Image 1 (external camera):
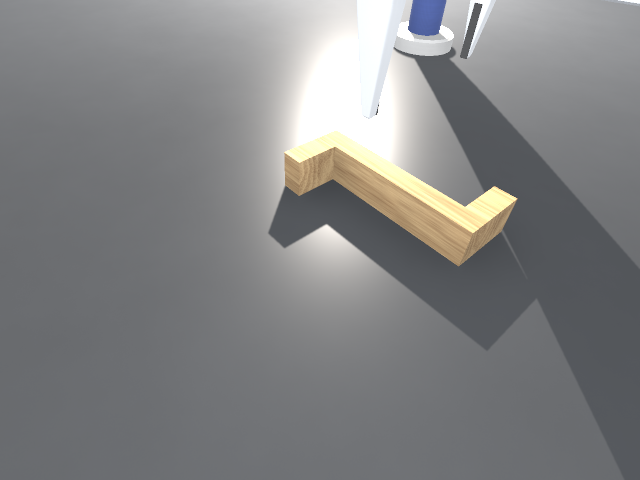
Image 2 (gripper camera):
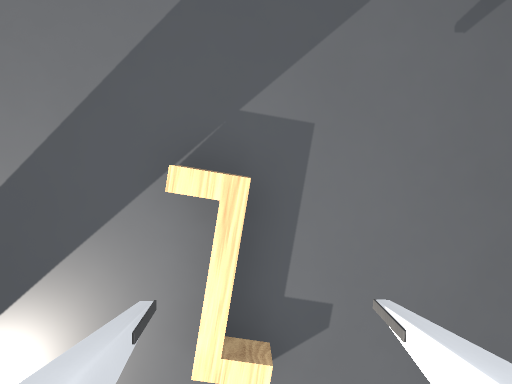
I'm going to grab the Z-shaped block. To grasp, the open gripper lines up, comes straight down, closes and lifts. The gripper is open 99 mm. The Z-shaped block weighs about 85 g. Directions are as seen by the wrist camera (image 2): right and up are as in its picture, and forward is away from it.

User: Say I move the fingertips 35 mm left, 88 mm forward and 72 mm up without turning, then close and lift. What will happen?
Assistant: It slips out as the fingers close.
